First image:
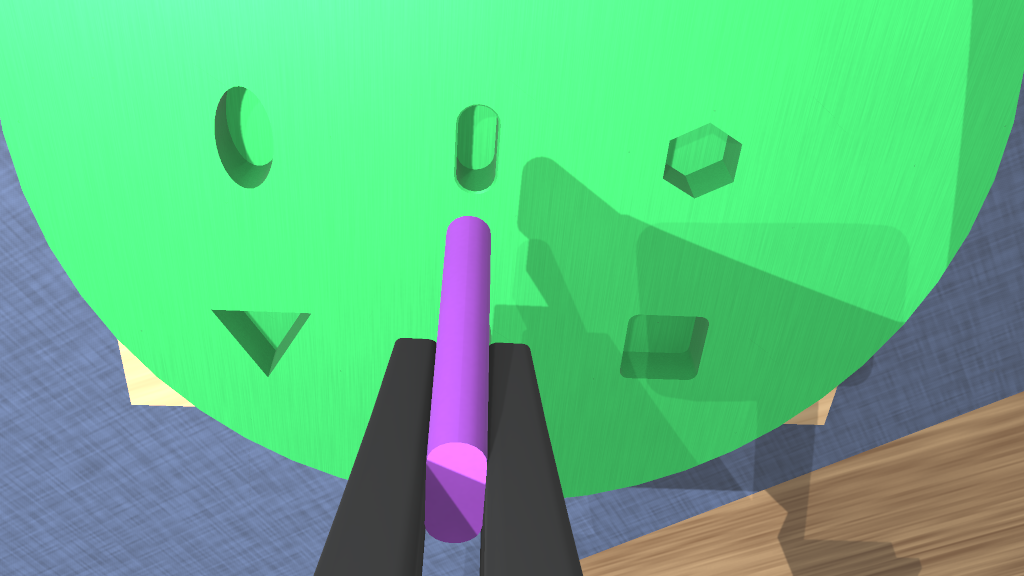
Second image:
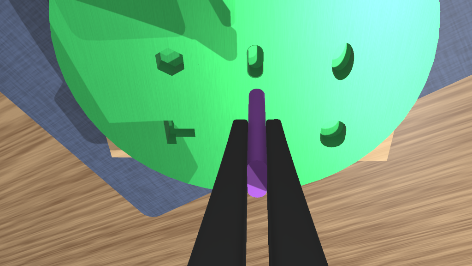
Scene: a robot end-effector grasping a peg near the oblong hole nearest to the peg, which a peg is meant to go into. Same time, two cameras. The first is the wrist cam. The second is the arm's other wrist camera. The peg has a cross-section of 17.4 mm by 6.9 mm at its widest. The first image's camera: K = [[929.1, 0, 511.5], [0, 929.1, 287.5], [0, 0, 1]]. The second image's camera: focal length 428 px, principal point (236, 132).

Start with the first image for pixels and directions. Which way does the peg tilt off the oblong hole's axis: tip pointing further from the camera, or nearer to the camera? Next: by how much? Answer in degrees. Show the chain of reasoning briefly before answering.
Tip at (467, 262)
30 mm back along its center line: (460, 393)
If it were straight, that would be at (466, 387)
The difference has a component of 6.0 px further from the camera
At about 5.82 px/mm, that's 6.0 / 5.82 = 1.0 mm
Its back end leans asin(1.0 / 30) = 2° that way, so its tip points nearer to the camera
=> nearer, 2 deg
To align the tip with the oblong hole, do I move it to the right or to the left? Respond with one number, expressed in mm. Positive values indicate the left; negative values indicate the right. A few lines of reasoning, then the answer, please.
Tip at (467, 262), oblong hole at (477, 150)
Gap along the axis ≈ 39.5 mm
Pushed straight in, it lands at (468, 151)
Its miss has a component of 8.8 px to the left
Scale that way ≈ 5.2 px/mm
Offset = 8.8 / 5.2 = 1.7 mm
=> -1.7
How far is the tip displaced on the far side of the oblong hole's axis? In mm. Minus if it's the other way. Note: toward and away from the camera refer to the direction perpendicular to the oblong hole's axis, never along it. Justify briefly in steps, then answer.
The first image: tip at (467, 262), oblong hole at (477, 150)
The second image: tip at (256, 105), oblong hole at (255, 62)
Let g be the gap along the axis, d the offset away from the first image's camera, and s the offset to the right in the first image
s ≈ -1.7 mm
In the first image it looks 17.5 mm out along the axis: 0.44 g + 0.9 d + 0.01 s = 17.5
In the second image it looks 18.8 mm out along the axis: 0.48 g - 0.87 d + 0.08 s = 18.8
Solving: g = 39.6 mm, d = 0.1 mm
=> 0.1
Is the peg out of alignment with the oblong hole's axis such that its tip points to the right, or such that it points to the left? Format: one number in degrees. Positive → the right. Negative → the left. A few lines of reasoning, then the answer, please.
Tip at (467, 262)
30 mm back along its center line: (460, 393)
If it were straight, that would be at (466, 387)
The difference has a component of 5.8 px to the left
At about 7.64 px/mm, that's 5.8 / 7.64 = 0.8 mm
Its back end leans asin(0.8 / 30) = 2° that way, so its tip points to the right
=> 2
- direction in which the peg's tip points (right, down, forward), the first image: [-0.01, -0.59, 0.81]
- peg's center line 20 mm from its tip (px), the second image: (256, 133)
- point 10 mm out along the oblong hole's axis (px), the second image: (254, 72)
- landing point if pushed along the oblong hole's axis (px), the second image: (258, 61)
